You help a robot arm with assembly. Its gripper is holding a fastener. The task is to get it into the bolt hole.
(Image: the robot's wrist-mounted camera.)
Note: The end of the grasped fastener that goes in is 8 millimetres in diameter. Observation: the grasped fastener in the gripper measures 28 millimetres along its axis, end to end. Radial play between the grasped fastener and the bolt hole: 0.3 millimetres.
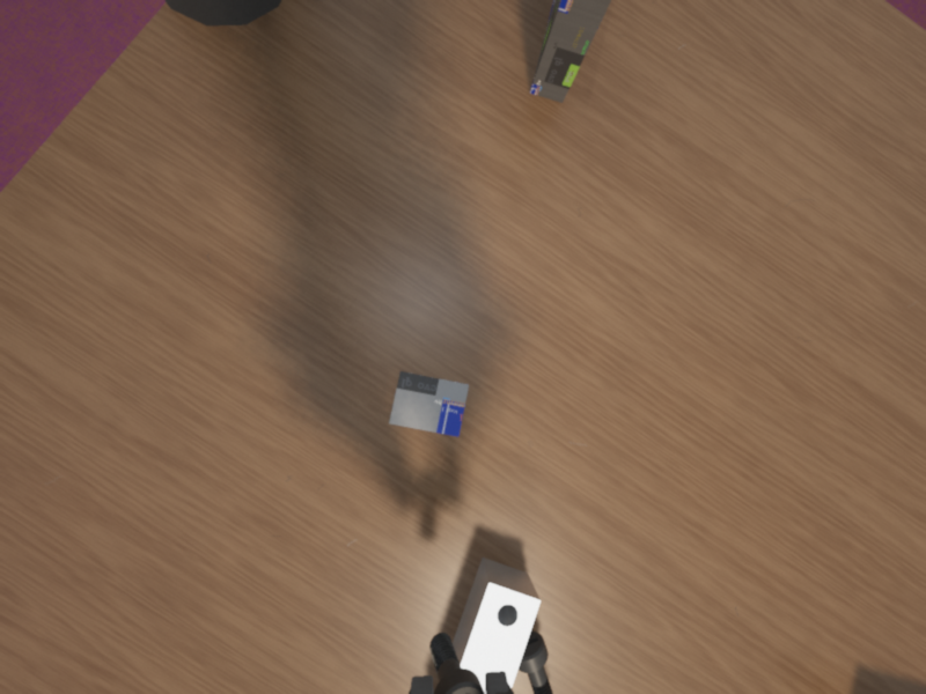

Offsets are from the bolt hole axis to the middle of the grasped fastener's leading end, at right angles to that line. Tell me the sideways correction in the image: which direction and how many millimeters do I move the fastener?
Right, 26.6 mm

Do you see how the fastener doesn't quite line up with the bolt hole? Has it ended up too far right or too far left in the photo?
It's ended up too far left.

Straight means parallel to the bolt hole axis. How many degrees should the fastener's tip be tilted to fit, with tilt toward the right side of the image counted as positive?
12°

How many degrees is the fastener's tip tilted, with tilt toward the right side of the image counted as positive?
-12°

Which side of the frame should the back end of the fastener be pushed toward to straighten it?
Left
